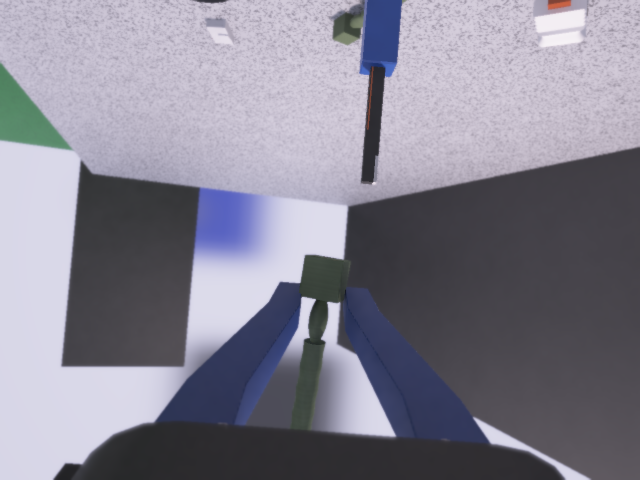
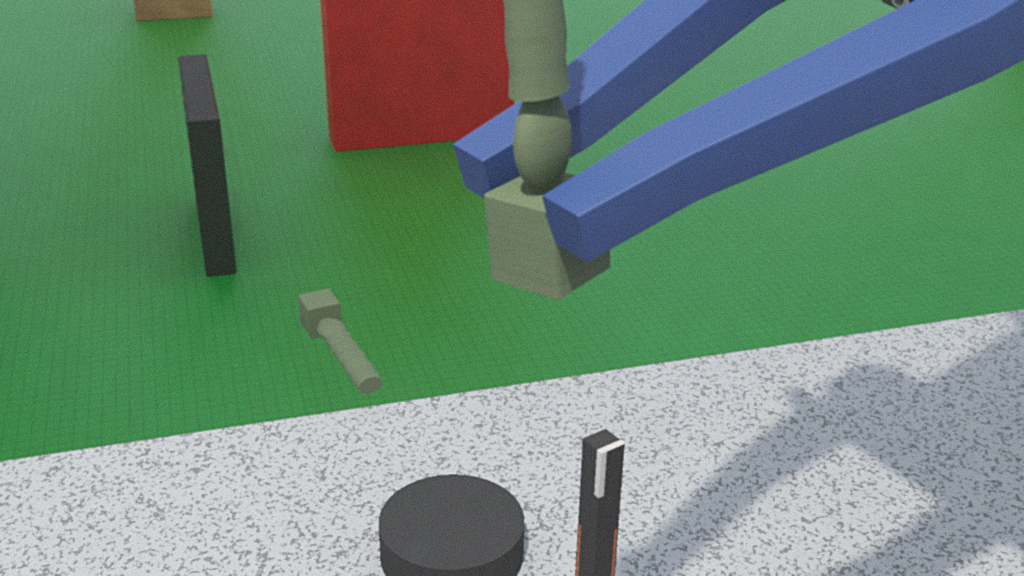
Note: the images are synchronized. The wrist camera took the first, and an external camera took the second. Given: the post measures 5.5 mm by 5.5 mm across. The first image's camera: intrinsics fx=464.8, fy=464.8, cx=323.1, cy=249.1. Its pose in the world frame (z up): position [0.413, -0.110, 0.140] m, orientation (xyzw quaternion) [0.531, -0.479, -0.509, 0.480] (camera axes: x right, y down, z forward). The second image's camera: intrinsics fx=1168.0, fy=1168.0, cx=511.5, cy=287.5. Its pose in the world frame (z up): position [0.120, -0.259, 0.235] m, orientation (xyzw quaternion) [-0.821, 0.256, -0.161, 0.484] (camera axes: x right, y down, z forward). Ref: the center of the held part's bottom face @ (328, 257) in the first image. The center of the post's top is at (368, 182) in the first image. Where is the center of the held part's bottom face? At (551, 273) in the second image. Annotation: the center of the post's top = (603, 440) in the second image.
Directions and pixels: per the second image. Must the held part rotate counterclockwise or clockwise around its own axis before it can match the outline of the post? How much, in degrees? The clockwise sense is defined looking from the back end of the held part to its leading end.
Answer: Clockwise, 14 degrees

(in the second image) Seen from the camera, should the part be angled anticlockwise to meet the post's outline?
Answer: No

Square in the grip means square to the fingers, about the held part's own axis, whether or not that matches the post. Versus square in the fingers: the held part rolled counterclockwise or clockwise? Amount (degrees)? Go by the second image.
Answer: Counterclockwise, 14 degrees

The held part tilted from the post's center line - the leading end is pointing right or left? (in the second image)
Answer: Right

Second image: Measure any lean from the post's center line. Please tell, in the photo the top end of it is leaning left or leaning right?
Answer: left

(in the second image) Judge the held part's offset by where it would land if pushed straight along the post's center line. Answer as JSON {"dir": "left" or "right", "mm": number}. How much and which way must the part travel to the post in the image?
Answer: {"dir": "right", "mm": 10.8}

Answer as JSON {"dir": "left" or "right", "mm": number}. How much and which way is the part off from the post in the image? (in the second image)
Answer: {"dir": "left", "mm": 10.8}

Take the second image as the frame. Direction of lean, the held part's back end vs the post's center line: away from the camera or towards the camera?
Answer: Away

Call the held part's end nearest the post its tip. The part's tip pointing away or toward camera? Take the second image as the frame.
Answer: toward

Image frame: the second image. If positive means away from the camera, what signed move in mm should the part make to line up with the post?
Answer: -7.7 mm

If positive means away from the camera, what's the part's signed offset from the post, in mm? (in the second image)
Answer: +7.7 mm

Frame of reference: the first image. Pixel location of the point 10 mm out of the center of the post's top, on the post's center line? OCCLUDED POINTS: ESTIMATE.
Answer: (366, 208)

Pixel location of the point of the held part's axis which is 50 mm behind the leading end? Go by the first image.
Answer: (307, 383)

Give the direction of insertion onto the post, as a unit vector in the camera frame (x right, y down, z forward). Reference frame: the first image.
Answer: [0.08, -1.00, 0.02]

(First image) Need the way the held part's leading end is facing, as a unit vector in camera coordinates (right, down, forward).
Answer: [0.16, -0.99, -0.03]

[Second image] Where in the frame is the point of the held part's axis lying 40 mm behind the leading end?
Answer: (537, 49)

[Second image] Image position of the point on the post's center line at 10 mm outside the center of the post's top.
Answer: (606, 394)

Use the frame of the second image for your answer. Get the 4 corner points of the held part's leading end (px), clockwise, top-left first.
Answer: (488, 279), (544, 247), (613, 267), (558, 301)

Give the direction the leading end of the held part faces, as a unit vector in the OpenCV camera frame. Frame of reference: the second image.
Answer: [0.07, 0.89, 0.45]

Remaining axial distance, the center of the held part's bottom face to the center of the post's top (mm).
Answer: 29.8 mm

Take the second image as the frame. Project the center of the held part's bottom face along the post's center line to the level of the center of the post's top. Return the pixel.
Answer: (546, 413)

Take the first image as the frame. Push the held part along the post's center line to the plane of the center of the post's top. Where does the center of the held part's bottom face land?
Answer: (334, 181)

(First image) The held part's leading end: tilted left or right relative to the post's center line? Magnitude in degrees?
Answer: Right, 5 degrees

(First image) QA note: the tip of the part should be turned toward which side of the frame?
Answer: Left
